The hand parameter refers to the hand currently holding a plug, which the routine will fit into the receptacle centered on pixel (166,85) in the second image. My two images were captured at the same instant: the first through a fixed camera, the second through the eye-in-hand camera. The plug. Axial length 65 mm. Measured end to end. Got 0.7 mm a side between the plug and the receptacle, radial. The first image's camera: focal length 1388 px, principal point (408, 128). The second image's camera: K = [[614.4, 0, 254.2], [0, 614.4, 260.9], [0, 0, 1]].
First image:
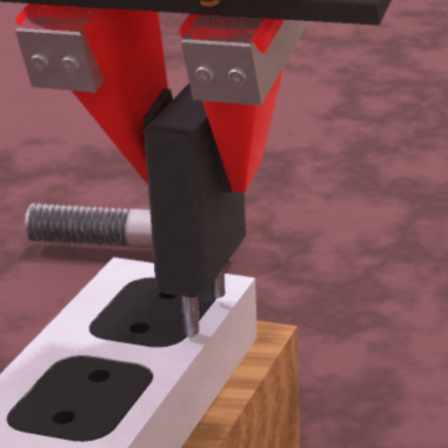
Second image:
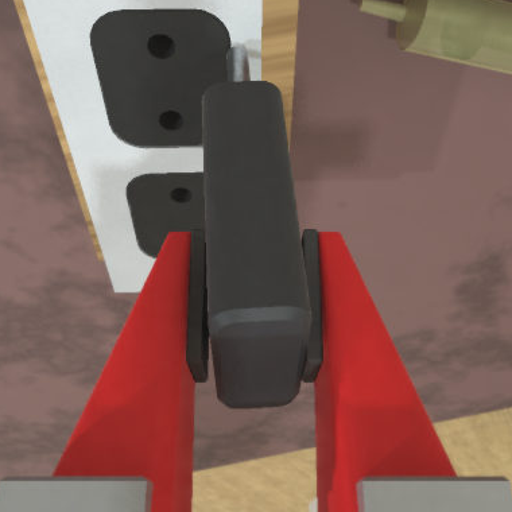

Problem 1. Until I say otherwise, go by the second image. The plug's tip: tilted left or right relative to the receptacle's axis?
Left

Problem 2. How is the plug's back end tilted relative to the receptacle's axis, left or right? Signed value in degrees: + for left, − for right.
-2

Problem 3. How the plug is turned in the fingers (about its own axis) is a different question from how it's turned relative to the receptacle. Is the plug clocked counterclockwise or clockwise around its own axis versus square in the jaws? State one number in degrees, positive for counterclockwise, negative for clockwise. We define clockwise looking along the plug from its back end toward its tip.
0

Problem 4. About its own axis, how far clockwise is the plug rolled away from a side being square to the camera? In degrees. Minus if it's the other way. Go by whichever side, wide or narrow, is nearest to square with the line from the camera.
2

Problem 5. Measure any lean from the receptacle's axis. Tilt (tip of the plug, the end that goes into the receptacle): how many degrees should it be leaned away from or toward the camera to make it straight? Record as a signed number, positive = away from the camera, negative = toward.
4°

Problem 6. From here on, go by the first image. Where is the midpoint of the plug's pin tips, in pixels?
(204, 313)

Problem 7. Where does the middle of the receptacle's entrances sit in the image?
(154, 310)

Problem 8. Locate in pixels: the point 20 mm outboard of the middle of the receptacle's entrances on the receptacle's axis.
(149, 247)

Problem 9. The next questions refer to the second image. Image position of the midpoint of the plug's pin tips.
(238, 90)

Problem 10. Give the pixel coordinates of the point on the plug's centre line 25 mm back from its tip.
(244, 178)

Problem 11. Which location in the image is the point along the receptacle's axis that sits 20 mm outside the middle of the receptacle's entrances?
(161, 148)

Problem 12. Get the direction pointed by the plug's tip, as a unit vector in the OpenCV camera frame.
[-0.07, -0.83, 0.55]

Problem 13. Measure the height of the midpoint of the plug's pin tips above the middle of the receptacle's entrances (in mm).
1.7 mm

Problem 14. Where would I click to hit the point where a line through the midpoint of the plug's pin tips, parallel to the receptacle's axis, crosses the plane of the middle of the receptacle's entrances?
(237, 85)

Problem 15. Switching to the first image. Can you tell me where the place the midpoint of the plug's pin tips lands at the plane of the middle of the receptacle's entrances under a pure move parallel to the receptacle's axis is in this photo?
(205, 319)

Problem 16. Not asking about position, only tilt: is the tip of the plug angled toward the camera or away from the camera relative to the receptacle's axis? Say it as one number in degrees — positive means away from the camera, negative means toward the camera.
4
